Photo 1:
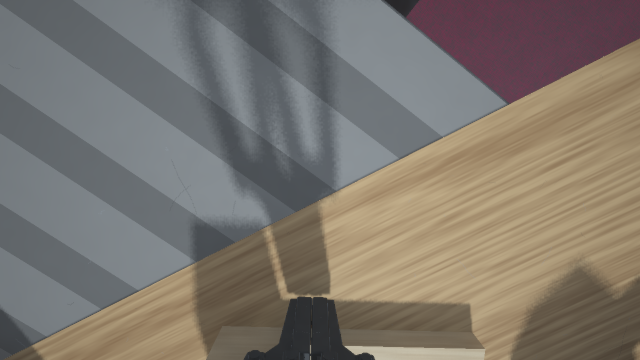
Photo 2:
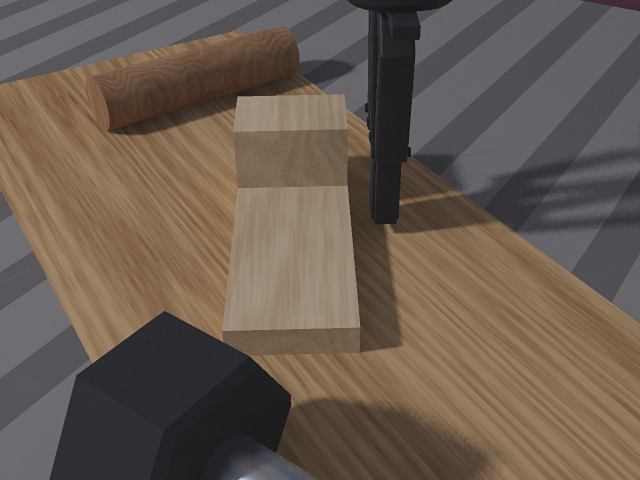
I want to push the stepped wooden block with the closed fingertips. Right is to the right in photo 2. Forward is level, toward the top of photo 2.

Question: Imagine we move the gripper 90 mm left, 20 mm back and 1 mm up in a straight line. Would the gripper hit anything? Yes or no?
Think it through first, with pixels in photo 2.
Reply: Path of the gripper's tip: [383, 210] to [201, 233]
Height above the table: 7 mm to 8 mm
After 12 mm, a finger hits the stepped wooden block at [347, 205].
Answer: Yes
